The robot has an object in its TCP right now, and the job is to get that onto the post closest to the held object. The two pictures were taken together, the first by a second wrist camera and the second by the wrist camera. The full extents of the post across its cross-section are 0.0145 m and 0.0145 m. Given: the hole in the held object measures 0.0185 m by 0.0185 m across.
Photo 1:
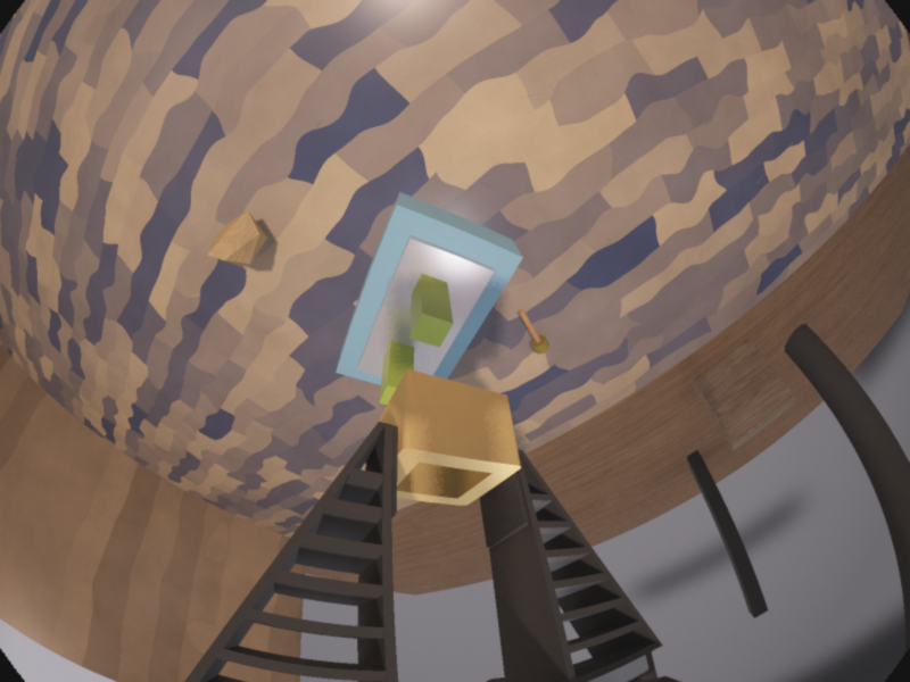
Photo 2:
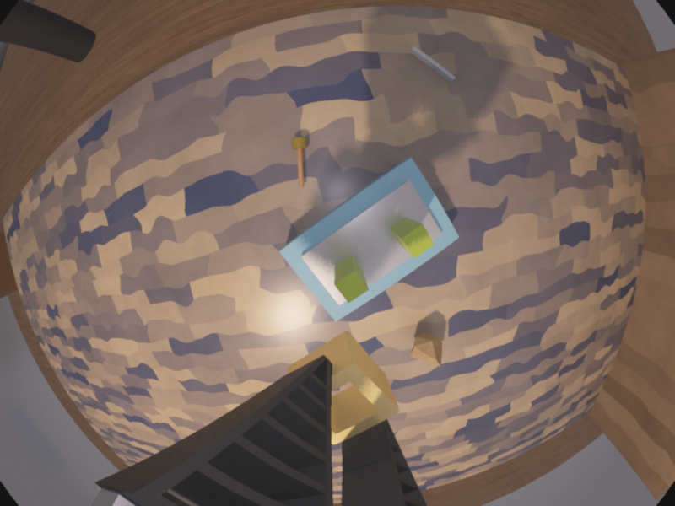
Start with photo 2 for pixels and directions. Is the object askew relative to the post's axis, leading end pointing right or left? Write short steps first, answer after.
Leading end at (337, 372)
20 mm back along its center line: (342, 408)
If it were straight, that would be at (338, 410)
The difference has a component of 4.4 px right
At about 3.04 px/mm, that's 4.4 / 3.04 = 1.4 mm
Its tail end leans asin(1.4 / 20) = 4° that way, so its leading end points left
Answer: Left

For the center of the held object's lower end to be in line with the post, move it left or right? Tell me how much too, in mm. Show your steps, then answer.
Leading end at (337, 372), post at (351, 287)
Gap along the axis ≈ 58.2 mm
Pushed straight on, it lands at (337, 308)
Its miss has a component of 15.2 px left
Scale that way ≈ 1.71 px/mm
Offset = 15.2 / 1.71 = 8.9 mm
Answer: 8.9 mm right

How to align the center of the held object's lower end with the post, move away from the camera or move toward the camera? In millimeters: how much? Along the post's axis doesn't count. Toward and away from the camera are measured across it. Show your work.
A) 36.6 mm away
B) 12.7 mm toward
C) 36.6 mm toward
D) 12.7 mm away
Photo 2: leading end at (337, 372), post at (351, 287)
Photo 1: leading end at (438, 412), post at (431, 331)
Let g be the gap along the axis, d the offset away from photo 2's camera, and s the offset to the right in photo 2
s ≈ -8.9 mm
In photo 2 it looks 33.2 mm out along the axis: 0.38 g + 0.92 d + 0.08 s = 33.2
In photo 1 it looks 22.7 mm out along the axis: 0.6 g - 0.67 d + 0.43 s = 22.7
Solving: g = 58.4 mm, d = 12.7 mm
Answer: B

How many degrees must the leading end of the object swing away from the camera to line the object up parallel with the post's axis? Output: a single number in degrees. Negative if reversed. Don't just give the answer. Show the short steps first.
Leading end at (337, 372)
20 mm back along its center line: (342, 408)
If it were straight, that would be at (338, 410)
The difference has a component of 2.0 px toward the camera
At about 1.86 px/mm, that's 2.0 / 1.86 = 1.1 mm
Its tail end leans asin(1.1 / 20) = 3° that way, so its leading end points away from the camera
Answer: -3
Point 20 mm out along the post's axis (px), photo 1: (433, 362)
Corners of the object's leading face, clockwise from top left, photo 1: (407, 367), (509, 394), (461, 444), (374, 426)
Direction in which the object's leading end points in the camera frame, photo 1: [-0.06, -0.69, 0.72]
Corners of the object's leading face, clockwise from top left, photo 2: (286, 367), (346, 328), (387, 375), (330, 407)
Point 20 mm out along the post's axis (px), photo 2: (353, 302)
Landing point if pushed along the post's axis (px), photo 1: (431, 300)

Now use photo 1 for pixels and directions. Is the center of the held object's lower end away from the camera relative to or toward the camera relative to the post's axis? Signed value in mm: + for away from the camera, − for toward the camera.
-15.7

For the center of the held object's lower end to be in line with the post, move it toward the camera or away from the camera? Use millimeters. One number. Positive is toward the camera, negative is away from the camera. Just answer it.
-15.7

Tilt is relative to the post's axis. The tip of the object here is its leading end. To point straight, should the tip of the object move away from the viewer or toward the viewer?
away

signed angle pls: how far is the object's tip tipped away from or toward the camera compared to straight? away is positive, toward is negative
-5°
